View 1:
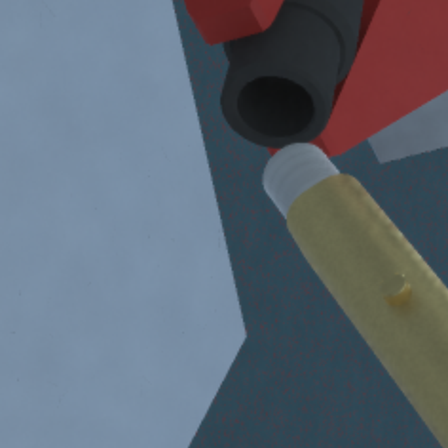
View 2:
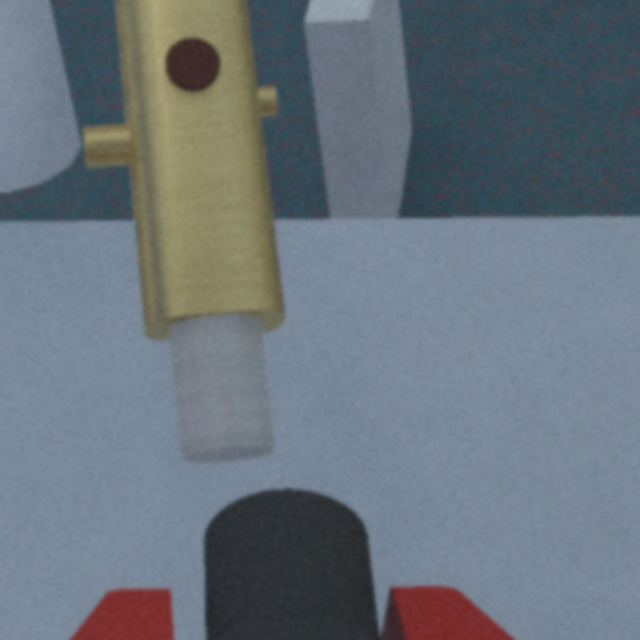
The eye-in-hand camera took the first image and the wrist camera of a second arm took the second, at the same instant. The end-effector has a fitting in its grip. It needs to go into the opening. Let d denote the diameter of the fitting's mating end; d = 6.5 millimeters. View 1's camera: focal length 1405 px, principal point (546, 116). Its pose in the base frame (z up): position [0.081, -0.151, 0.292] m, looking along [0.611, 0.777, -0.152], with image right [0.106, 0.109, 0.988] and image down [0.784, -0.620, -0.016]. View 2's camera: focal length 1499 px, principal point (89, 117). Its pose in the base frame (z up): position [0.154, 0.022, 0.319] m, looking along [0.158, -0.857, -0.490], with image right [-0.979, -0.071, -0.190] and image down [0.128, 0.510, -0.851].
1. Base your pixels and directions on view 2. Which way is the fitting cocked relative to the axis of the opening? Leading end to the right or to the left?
right

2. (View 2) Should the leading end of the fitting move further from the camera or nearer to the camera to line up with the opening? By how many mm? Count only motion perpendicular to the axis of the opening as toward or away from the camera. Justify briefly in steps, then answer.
View 2: leading end at (228, 454), opening at (285, 536)
View 1: leading end at (293, 170), opening at (275, 108)
Let g be the gap along the axis, d the offset away from view 2's camera, and s the offset to the right in view 2
s ≈ -3.5 mm
In view 2 it looks 5.4 mm out along the axis: 0.8 g - 0.59 d - 0.01 s = 5.4
In view 1 it looks 2.9 mm across the axis (right is positive): -0.88 d - 0.47 s = 2.9
Solving: g = 5.7 mm, d = -1.4 mm
Answer: further, 1.4 mm

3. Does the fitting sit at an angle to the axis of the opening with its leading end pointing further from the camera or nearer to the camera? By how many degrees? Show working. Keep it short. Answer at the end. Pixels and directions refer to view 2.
Leading end at (228, 454)
30 mm back along its center line: (185, 50)
If it were straight, that would be at (218, 168)
The difference has a component of 152.5 px nearer to the camera
At about 10.01 px/mm, that's 152.5 / 10.01 = 15.2 mm
Its rear end leans asin(15.2 / 30) = 30° that way, so its leading end points further from the camera
Answer: further, 30 deg

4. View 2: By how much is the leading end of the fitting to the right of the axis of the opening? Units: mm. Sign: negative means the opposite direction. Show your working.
Leading end at (228, 454), opening at (285, 536)
Gap along the axis ≈ 5.6 mm
Pushed straight in, it lands at (230, 523)
Its miss has a component of 54.0 px to the left
Scale that way ≈ 15.56 px/mm
Offset = 54.0 / 15.56 = 3.5 mm
Answer: -3.5
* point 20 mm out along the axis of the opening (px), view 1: (243, 252)
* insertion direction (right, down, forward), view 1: [-0.02, -0.61, 0.79]
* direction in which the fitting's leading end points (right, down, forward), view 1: [-0.53, -0.49, 0.70]
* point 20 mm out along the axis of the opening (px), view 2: (270, 314)
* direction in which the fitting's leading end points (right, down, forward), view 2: [0.07, 0.93, -0.37]
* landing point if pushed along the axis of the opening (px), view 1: (300, 133)

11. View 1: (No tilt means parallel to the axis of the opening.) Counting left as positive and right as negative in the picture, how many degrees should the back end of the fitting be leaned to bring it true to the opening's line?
29°
